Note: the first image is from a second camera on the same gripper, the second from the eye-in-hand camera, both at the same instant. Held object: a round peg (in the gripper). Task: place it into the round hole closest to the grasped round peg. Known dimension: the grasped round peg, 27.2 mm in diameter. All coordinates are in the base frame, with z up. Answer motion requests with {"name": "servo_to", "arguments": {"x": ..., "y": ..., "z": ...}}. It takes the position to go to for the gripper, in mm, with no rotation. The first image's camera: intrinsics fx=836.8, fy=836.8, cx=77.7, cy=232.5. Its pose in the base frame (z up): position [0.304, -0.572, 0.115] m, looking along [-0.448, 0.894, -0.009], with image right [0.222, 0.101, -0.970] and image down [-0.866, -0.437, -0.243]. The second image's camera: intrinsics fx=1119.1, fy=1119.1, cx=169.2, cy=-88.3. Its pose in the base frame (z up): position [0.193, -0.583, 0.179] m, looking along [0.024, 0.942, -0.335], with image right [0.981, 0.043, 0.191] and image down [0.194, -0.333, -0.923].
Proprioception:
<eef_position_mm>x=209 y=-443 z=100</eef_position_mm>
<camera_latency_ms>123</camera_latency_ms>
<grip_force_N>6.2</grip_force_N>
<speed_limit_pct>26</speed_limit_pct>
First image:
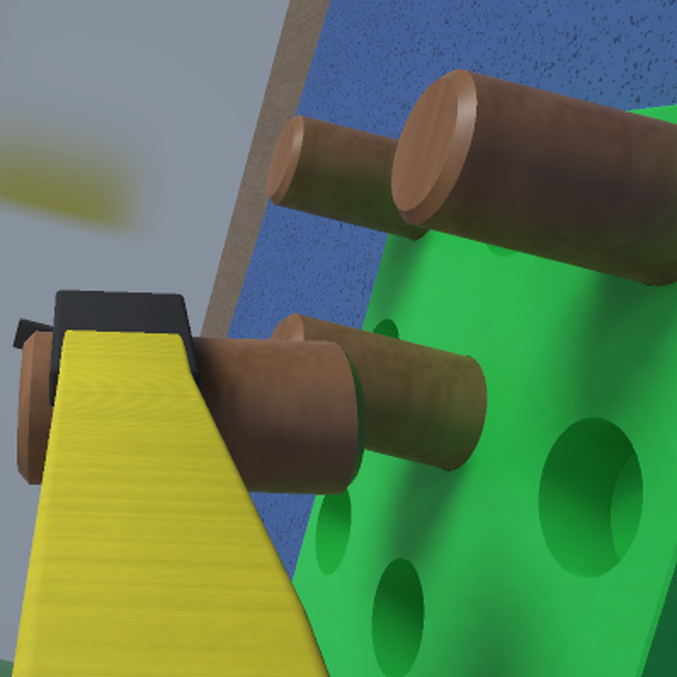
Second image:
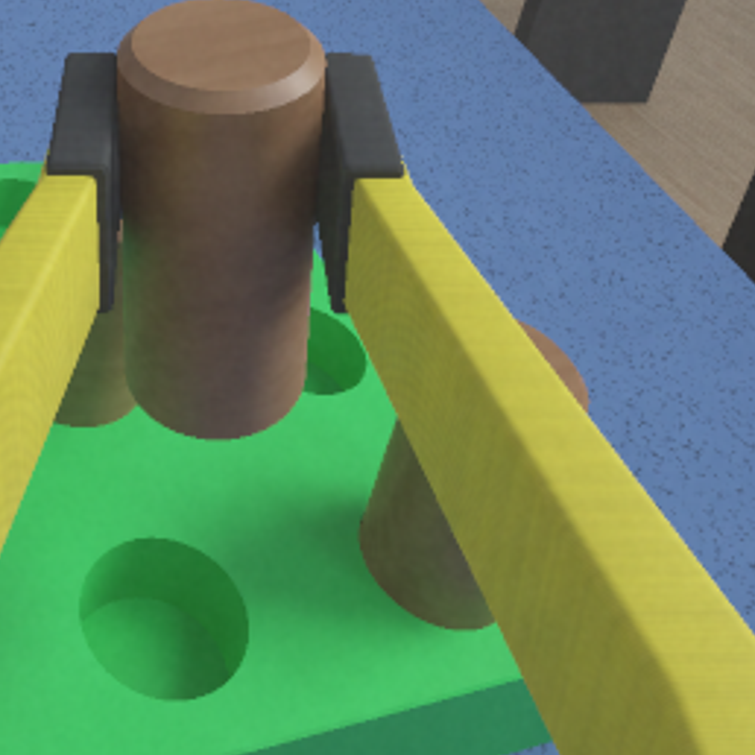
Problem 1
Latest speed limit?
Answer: 26%
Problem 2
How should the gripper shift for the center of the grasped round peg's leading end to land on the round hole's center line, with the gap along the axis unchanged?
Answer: {"name": "servo_to", "arguments": {"x": 210, "y": -449, "z": 100}}
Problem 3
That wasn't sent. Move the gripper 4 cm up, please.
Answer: {"name": "servo_to", "arguments": {"x": 209, "y": -443, "z": 140}}
